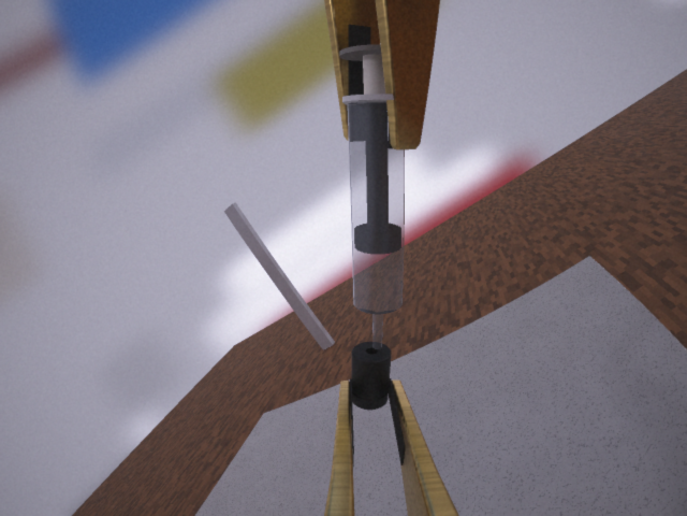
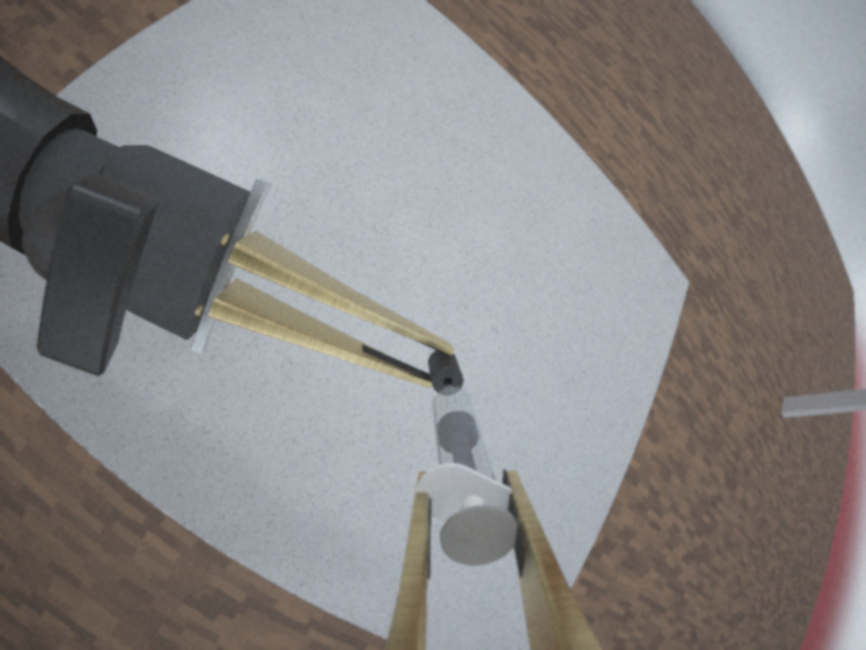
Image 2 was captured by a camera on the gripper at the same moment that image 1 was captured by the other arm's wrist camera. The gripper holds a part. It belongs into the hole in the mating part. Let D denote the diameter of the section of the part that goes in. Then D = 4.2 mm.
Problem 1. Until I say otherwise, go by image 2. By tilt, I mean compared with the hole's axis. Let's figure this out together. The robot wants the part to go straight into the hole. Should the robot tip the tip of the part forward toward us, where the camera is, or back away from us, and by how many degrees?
Forward toward us, 4 degrees.

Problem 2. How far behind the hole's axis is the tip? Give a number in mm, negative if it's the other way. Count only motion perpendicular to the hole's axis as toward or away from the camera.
+2.7

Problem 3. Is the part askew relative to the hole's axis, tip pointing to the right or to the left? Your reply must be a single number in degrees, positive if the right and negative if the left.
+1
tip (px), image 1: (377,346)
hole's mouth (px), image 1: (371,350)
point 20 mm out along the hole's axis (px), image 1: (373,303)
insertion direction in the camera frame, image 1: [0.00, 0.96, 0.30]
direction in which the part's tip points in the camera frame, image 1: [0.04, 0.93, 0.36]
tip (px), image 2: (448,387)
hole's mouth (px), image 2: (447,381)
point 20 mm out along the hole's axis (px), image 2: (453,402)
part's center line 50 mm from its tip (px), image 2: (459,441)
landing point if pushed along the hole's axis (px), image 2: (448,387)
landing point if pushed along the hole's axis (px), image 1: (377,348)

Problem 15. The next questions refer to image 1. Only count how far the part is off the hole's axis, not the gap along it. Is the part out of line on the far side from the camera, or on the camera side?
On the far side from the camera, 1.7 mm.

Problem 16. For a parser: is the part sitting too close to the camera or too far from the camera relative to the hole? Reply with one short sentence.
It is too far from the camera.
